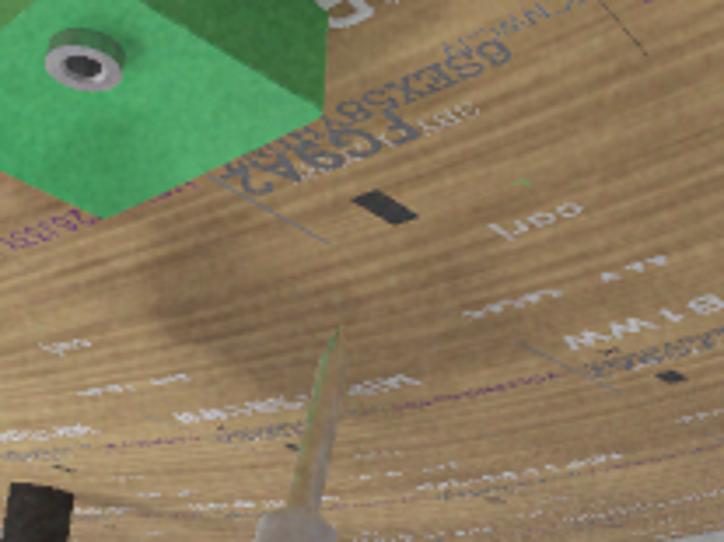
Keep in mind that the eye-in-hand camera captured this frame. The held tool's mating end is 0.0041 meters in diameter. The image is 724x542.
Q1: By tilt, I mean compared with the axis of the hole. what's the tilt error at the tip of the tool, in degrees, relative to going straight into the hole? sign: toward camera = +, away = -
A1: -11°
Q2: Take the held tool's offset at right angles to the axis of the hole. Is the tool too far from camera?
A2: No
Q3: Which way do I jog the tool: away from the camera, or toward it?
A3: away
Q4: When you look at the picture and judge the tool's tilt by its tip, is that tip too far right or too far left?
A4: The tip is too far right.
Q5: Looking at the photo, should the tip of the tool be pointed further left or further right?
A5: It should be pointed further left.
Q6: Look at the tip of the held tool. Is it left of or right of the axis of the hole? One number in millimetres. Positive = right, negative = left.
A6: +42.4
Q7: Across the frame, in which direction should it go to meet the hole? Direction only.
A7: left
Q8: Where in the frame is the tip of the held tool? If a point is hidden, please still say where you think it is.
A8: (342, 325)
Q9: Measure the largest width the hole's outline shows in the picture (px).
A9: 38 px
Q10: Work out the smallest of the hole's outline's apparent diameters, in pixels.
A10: 21 px
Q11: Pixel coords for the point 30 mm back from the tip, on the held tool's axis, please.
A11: (297, 530)
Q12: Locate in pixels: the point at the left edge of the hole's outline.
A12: (64, 66)
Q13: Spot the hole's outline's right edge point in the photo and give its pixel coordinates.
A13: (101, 72)
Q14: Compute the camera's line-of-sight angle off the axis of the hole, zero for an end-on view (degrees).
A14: 57 degrees
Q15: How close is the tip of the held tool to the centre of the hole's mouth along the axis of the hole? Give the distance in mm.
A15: 42.5 mm
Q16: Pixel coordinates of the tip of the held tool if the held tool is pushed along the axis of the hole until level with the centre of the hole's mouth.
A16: (350, 67)
